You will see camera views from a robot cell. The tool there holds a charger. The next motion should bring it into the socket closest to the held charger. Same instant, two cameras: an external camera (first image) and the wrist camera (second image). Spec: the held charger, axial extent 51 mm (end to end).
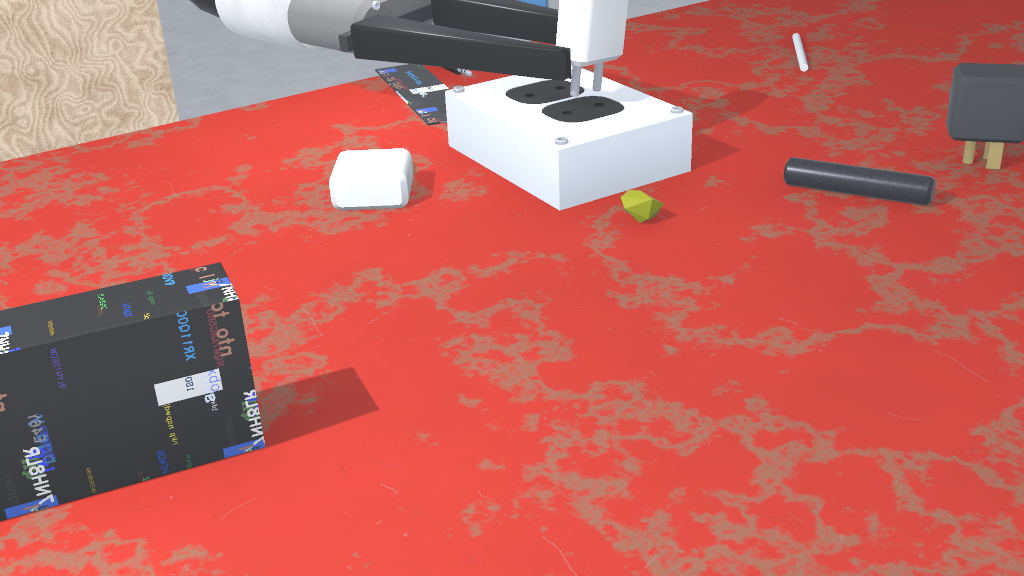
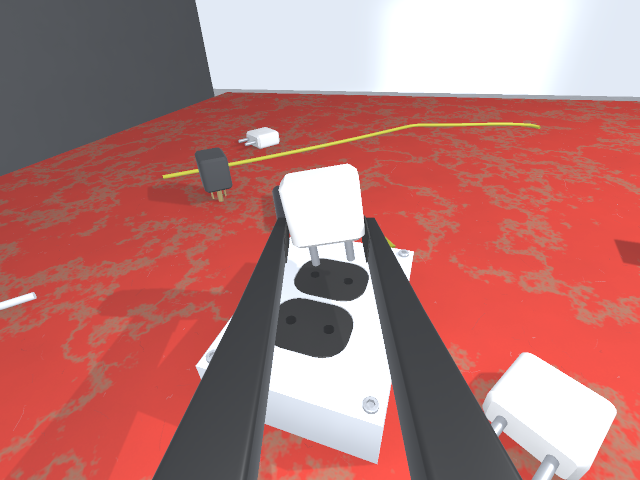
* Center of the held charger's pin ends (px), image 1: (585, 93)
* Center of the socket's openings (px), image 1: (583, 108)
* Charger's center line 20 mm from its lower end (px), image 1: (589, 52)
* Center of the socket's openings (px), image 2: (331, 277)
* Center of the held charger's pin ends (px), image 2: (333, 262)
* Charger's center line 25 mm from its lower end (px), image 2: (326, 222)
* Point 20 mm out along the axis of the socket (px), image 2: (330, 248)
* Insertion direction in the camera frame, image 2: [0.04, 0.83, 0.56]
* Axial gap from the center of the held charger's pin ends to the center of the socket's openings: 8.9 mm
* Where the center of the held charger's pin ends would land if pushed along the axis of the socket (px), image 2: (333, 274)
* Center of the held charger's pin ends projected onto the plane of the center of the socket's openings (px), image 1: (585, 110)
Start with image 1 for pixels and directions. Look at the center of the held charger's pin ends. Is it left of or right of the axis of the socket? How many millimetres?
1.3 mm right
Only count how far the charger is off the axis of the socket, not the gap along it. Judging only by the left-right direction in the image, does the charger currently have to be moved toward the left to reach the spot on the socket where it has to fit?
Yes
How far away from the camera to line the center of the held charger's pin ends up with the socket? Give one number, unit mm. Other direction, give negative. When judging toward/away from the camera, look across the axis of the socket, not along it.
2.8
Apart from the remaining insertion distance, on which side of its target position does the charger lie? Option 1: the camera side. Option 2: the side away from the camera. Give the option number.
1
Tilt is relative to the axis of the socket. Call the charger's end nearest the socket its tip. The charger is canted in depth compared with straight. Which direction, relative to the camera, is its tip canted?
Toward the camera
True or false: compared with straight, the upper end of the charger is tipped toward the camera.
False
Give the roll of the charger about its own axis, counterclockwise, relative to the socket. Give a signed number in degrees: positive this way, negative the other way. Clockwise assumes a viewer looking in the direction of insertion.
19
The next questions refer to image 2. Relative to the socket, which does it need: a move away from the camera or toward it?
toward
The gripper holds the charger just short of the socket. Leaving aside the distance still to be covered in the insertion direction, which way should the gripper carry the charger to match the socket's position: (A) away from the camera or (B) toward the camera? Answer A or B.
B
